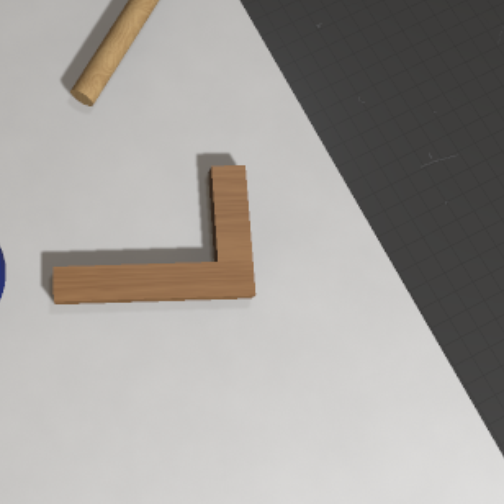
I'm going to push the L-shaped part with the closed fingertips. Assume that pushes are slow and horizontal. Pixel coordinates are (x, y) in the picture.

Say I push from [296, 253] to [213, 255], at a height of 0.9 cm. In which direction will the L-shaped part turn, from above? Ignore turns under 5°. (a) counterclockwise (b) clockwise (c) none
c

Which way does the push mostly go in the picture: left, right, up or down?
left
